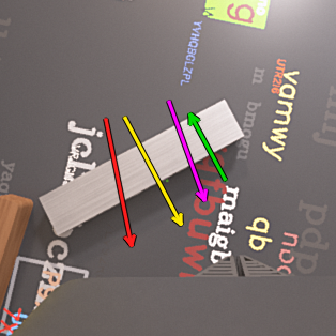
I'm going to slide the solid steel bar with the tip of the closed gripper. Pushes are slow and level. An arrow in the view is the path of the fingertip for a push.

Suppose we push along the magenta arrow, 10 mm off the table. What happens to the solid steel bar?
It slides, and turns clockwise by about 45° (seen from above).
